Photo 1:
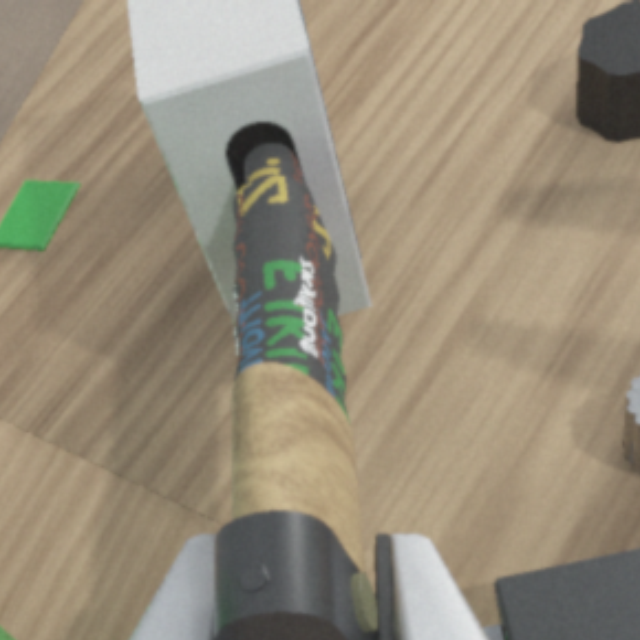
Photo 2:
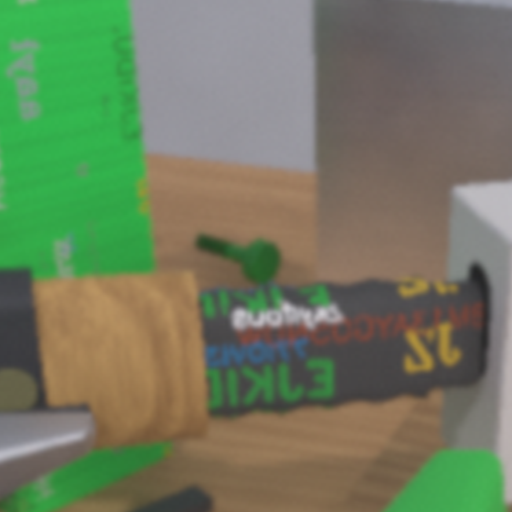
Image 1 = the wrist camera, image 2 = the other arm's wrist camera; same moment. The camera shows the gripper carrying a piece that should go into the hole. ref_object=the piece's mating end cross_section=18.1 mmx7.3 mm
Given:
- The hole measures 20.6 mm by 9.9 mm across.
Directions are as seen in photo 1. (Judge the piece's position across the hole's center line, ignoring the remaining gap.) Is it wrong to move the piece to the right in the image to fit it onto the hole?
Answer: Yes
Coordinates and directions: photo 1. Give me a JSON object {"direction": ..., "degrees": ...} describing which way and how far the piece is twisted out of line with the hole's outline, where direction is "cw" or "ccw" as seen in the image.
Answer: {"direction": "ccw", "degrees": 7}
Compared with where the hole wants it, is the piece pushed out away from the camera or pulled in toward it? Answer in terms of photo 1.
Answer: Pushed out
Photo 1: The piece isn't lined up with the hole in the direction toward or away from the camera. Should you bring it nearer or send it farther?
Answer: Nearer
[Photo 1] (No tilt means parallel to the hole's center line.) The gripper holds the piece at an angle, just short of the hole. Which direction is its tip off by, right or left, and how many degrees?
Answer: Right, 7 degrees
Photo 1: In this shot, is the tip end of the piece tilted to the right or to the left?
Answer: It's tilted to the right.
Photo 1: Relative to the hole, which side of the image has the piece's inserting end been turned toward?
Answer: Right
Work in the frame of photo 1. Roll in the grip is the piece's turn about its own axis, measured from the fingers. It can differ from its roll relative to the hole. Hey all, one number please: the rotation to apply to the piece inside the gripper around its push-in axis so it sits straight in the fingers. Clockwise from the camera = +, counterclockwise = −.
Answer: 19°
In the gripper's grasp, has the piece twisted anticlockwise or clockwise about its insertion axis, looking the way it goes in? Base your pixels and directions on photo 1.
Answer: Anticlockwise
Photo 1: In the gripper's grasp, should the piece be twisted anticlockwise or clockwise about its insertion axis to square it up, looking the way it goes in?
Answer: Clockwise
